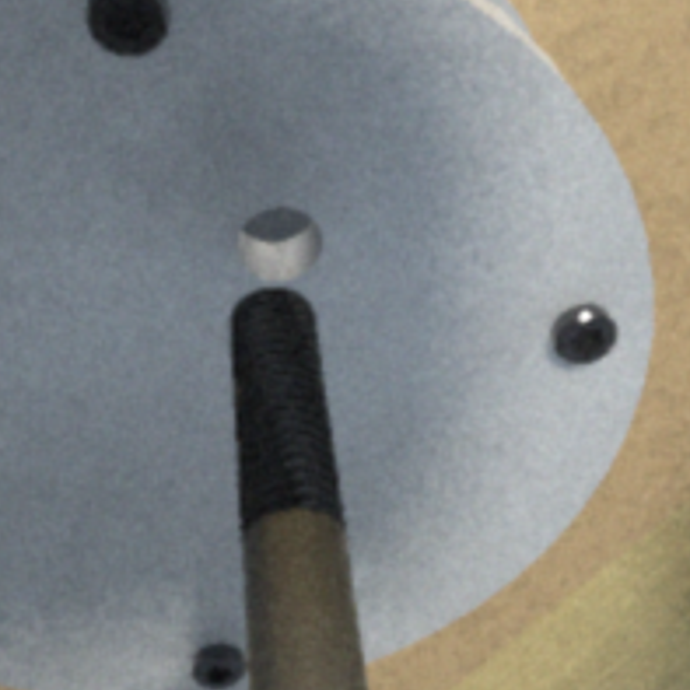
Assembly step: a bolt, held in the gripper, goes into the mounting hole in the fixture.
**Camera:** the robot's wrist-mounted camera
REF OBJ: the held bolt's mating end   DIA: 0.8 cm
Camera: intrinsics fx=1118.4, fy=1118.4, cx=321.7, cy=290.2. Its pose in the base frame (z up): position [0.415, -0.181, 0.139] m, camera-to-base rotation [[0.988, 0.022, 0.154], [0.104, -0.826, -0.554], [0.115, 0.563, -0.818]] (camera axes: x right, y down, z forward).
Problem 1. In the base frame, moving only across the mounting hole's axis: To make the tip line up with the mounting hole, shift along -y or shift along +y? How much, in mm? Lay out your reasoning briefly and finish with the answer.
Move right ≈ 1.7 mm, along [0.98, 0.20, 0.00]
Move to the far side ≈ -1.3 mm, along [0.20, -0.98, 0.00]
y: 1.7 × 0.2 + -1.3 × -0.98 = 1.6 mm
Answer: 1.6 mm +y
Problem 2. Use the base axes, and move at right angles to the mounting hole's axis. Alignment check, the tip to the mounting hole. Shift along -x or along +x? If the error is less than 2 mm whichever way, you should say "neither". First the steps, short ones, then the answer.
Move right ≈ 1.7 mm, along [0.98, 0.20, 0.00]
Move to the far side ≈ -1.3 mm, along [0.20, -0.98, 0.00]
x: 1.7 × 0.98 + -1.3 × 0.2 = 1.4 mm
Answer: neither
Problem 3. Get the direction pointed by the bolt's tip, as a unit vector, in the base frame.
[0.00, 0.10, -0.99]
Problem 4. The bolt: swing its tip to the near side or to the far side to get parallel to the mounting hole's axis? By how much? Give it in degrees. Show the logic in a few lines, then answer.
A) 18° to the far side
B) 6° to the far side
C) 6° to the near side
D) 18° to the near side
If it were straight, the bolt would be seen about 36° from end-on
It's seen about 42° from end-on
Its tail end leans 42 - 36 = 6° to the far side, so its tip points to the near side
Answer: B
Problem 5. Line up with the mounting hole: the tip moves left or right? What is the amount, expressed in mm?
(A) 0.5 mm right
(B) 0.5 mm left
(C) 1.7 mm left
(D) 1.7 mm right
D
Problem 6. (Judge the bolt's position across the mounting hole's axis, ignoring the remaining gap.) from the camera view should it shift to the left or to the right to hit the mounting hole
to the right
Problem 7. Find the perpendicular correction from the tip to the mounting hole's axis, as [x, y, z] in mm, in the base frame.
[1.4, 1.6, 0.0]
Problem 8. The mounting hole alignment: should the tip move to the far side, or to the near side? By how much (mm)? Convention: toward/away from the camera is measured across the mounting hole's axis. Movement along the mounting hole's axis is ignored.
1.3 mm to the near side
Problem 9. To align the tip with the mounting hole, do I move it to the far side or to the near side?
near side
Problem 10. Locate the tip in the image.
(272,317)
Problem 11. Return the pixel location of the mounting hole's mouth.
(280,244)
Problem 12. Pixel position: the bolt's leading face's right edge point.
(314,312)
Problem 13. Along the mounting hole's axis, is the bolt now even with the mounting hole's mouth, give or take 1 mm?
no
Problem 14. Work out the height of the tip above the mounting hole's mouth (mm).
9.9
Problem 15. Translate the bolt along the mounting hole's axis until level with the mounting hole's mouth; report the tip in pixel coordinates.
(264,258)
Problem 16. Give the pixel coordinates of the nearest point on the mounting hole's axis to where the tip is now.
(289,303)
